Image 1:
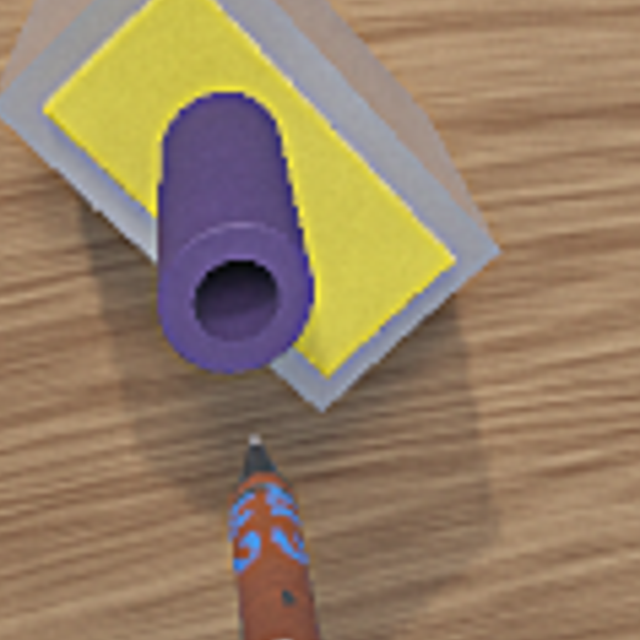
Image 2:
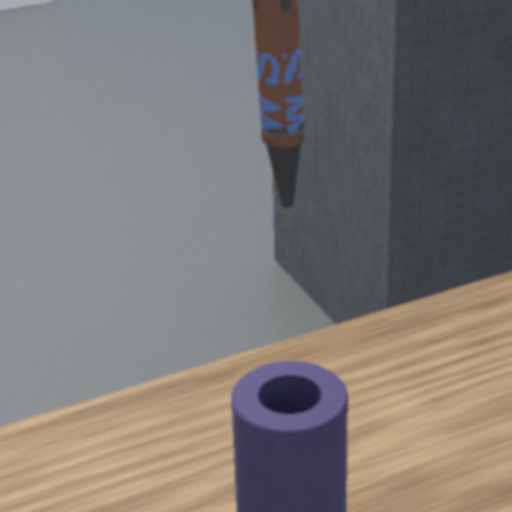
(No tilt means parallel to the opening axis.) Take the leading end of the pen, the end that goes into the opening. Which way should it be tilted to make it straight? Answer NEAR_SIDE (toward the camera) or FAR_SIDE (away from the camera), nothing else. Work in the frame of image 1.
NEAR_SIDE
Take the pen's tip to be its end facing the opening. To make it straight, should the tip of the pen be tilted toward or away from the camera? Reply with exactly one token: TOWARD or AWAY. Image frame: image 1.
TOWARD
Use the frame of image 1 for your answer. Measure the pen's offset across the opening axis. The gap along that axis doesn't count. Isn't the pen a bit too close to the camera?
No
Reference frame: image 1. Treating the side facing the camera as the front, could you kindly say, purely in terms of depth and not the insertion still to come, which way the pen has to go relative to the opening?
Toward the front
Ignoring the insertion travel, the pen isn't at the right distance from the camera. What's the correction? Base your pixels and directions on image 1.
Bring it closer to the camera.
